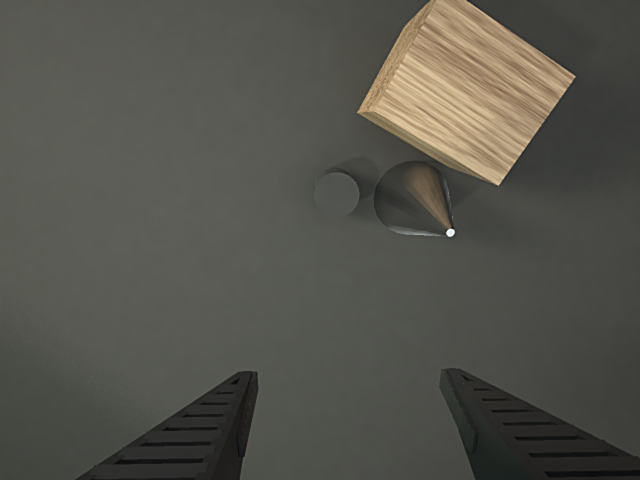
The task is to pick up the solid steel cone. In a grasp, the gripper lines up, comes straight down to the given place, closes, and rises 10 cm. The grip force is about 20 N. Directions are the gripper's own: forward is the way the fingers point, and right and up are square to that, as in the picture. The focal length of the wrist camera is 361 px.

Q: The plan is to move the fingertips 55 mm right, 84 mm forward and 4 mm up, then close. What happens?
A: The fingers miss it, and close on air.

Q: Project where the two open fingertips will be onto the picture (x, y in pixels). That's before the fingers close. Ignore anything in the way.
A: [382, 265] and [490, 264]
